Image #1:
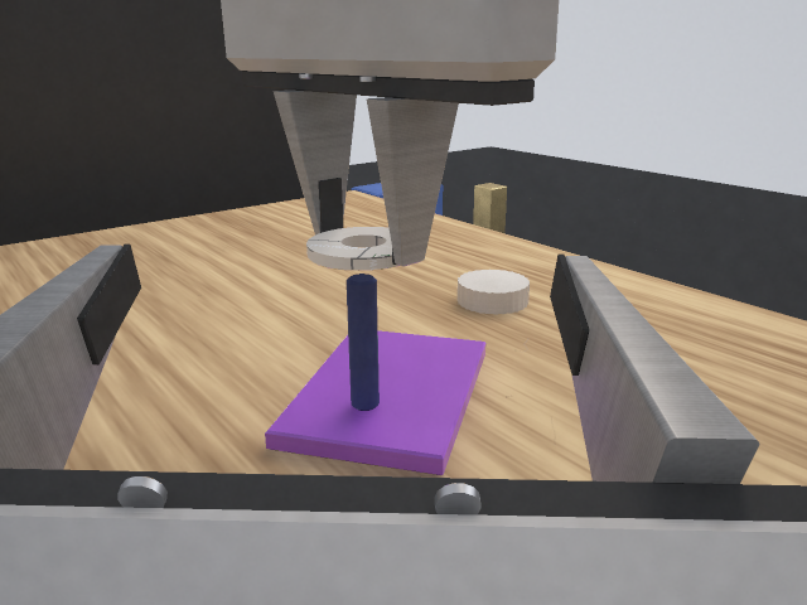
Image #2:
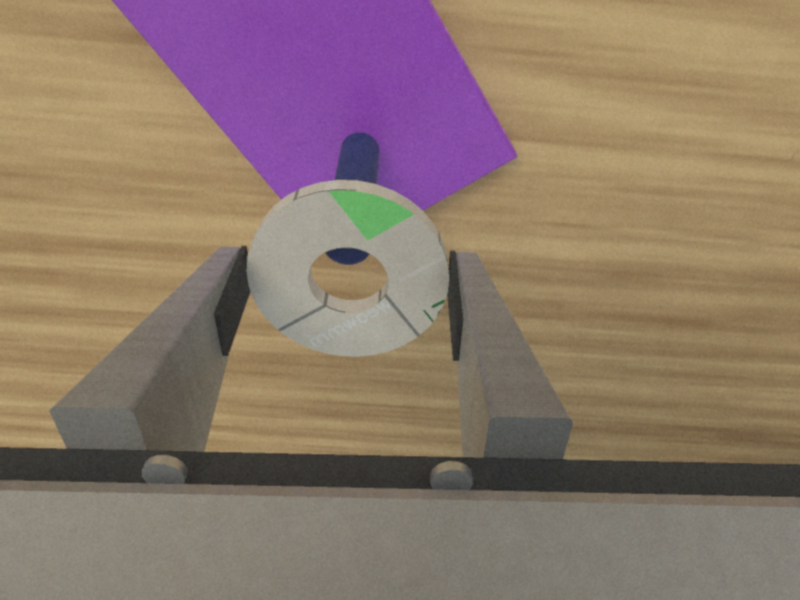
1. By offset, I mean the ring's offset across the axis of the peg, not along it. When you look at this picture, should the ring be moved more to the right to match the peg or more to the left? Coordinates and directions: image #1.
left
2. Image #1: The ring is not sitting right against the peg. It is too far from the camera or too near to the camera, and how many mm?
Too near to the camera, by 0.8 mm.
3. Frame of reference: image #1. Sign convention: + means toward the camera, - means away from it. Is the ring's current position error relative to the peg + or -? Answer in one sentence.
The error is +.
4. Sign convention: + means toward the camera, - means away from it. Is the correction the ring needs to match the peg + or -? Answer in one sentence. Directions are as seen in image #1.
The correction is -.
